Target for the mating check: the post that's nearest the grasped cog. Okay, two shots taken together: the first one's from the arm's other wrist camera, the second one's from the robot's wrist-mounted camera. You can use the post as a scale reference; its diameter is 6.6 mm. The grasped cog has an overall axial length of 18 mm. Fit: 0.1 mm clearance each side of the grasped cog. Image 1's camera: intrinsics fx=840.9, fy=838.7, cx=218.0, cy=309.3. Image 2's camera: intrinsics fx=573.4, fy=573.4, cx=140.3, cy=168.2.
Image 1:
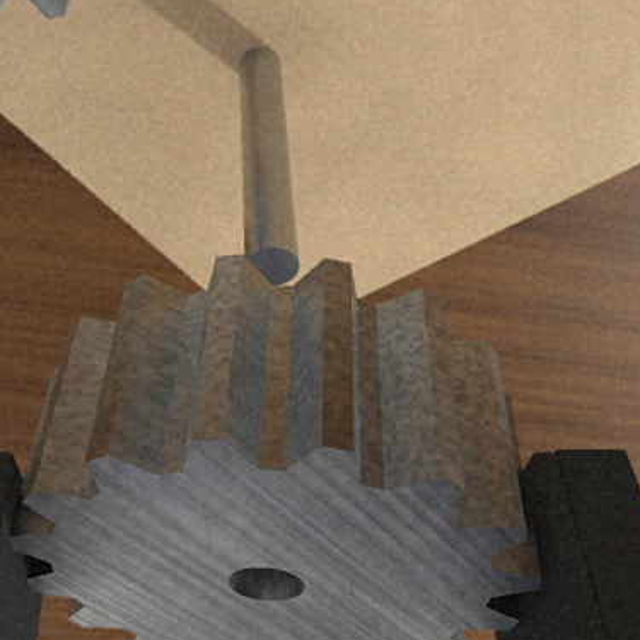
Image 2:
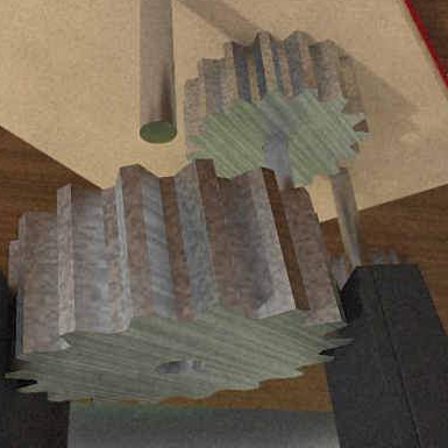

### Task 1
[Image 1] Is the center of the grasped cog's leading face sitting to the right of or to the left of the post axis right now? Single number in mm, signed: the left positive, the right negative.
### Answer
0.5

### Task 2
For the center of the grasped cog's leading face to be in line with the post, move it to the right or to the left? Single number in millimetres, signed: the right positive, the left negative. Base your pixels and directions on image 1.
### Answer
0.5

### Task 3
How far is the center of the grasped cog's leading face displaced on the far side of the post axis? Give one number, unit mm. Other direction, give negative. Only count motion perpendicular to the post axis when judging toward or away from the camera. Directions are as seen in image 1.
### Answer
0.1

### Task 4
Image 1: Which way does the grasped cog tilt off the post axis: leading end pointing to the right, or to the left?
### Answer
Right

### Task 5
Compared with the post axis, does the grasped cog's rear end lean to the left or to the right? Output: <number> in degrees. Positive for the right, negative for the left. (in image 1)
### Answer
-5
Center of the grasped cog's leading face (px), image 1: [275, 414]
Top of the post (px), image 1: [272, 267]
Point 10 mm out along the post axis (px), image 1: [275, 330]
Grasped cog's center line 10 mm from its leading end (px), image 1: [270, 500]
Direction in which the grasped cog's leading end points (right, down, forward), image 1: [0.09, -0.74, 0.67]
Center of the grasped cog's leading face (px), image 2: [164, 244]
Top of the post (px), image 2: [158, 132]
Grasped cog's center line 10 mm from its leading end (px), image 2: [172, 307]
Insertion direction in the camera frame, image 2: [0.00, -0.84, 0.55]
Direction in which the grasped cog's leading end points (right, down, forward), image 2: [-0.09, -0.83, 0.54]
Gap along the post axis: 21.2 mm
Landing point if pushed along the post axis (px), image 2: [161, 132]
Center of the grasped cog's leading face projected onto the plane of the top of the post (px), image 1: [267, 268]
